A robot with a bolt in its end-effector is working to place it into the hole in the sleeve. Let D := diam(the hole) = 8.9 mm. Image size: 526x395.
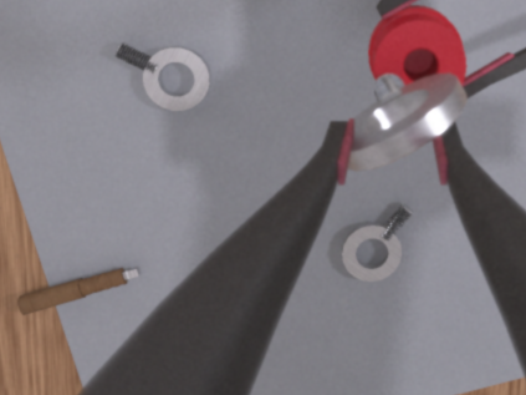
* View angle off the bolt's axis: 14.2°

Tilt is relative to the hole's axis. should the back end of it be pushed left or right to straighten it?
left

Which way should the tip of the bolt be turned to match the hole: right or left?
Right
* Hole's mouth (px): [420, 66]
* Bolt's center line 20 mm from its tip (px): [396, 108]
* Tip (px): [389, 88]

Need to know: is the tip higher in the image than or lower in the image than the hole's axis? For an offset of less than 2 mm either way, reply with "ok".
Lower

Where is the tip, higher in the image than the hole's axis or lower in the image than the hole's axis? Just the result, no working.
Lower

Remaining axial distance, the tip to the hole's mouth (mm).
Can't tell exactly when looking along the axis: probably 0 to 8 mm. A side view would settle it.
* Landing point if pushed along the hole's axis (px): [389, 87]

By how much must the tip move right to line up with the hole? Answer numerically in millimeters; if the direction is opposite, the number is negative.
8.1
